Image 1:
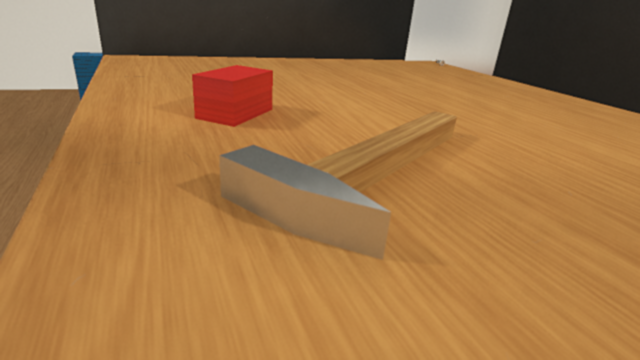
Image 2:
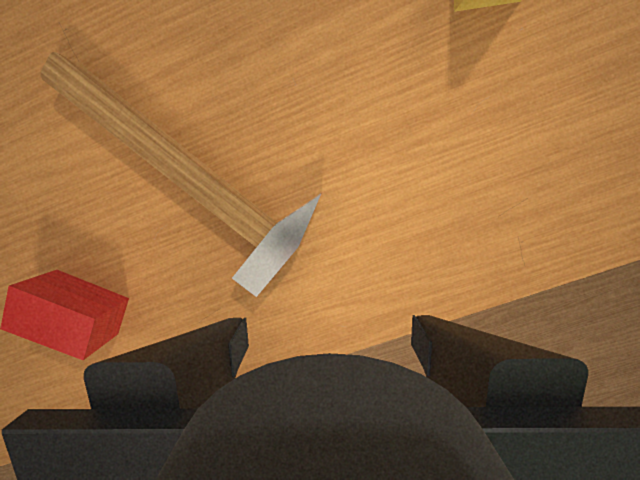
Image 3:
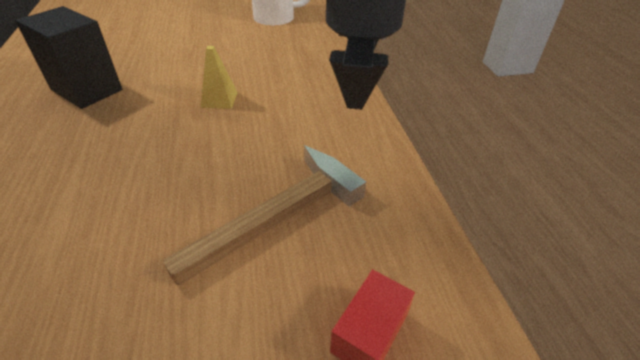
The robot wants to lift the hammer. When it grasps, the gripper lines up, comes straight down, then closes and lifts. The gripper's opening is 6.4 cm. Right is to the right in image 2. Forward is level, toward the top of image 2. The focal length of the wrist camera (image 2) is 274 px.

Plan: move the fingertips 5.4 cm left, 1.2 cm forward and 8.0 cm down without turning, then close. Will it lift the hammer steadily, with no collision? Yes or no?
No
